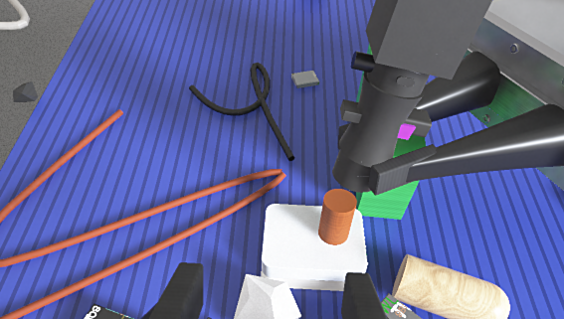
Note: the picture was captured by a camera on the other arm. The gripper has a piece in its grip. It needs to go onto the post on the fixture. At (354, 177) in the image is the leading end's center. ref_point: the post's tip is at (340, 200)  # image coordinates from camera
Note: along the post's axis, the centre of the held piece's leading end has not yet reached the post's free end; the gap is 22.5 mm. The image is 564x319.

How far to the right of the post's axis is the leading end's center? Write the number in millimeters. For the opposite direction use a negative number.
+4.7
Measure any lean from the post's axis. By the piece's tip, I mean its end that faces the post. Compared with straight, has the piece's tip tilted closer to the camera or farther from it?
Closer to the camera.
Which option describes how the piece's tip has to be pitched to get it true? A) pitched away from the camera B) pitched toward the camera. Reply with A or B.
A
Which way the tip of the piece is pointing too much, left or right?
It points too much to the left.
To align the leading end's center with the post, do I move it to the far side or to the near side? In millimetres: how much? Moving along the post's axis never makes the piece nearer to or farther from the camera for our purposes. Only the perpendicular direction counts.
Far side, 4.2 mm
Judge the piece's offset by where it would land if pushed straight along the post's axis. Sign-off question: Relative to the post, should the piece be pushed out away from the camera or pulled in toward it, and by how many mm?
Out away from the camera, 4.2 mm
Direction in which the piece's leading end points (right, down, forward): [-0.21, 0.69, 0.69]
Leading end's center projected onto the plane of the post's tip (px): (347, 207)
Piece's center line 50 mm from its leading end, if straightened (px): (375, 87)
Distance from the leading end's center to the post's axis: 6.3 mm
